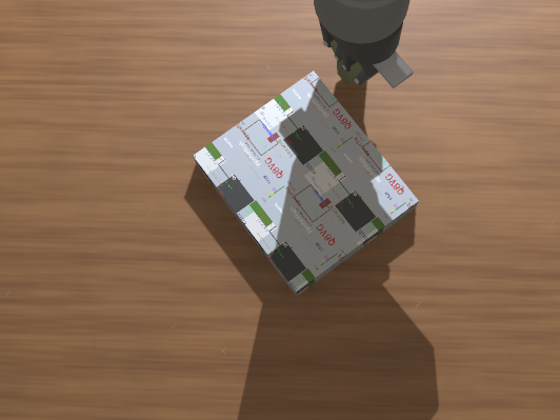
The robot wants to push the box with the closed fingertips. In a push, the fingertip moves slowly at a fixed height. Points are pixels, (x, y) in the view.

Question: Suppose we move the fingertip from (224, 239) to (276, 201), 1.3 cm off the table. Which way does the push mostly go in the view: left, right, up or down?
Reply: right

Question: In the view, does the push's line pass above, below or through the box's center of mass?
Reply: Through it

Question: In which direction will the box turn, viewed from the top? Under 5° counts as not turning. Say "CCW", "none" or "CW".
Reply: none
